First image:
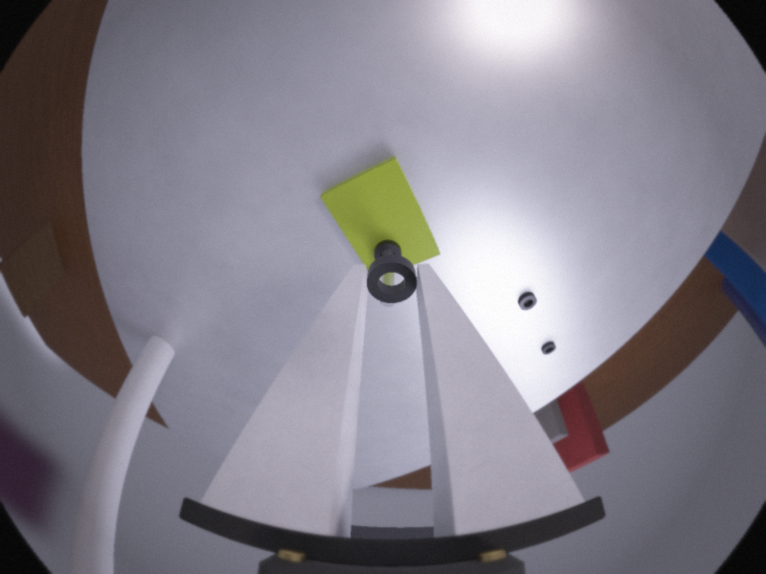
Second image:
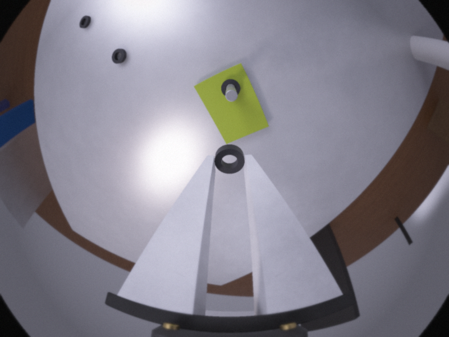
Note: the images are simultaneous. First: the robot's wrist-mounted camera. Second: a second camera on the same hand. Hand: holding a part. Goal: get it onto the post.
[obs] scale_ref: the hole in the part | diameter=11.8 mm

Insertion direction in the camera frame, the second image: [0.03, -0.58, 0.82]
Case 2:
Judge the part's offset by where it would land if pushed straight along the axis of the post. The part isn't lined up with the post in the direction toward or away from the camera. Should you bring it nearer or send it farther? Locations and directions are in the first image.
Farther
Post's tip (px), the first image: (388, 302)
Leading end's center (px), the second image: (229, 156)
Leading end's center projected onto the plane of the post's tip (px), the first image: (390, 244)
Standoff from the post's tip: 26.8 mm
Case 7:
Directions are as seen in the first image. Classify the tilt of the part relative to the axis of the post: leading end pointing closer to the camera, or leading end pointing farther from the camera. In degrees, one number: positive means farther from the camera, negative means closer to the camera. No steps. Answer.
2
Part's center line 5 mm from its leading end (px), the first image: (391, 281)
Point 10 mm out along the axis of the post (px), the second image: (231, 97)
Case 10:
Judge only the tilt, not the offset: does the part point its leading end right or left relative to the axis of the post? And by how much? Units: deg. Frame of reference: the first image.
0 degrees
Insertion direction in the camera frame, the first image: [0.01, -0.62, 0.78]
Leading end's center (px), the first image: (391, 274)
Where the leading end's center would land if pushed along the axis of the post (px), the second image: (229, 141)
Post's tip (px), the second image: (231, 95)
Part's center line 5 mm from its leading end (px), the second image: (229, 160)
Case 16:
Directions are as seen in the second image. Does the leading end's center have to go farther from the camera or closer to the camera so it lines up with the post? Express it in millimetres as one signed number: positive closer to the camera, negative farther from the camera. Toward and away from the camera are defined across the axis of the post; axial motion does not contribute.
40.2
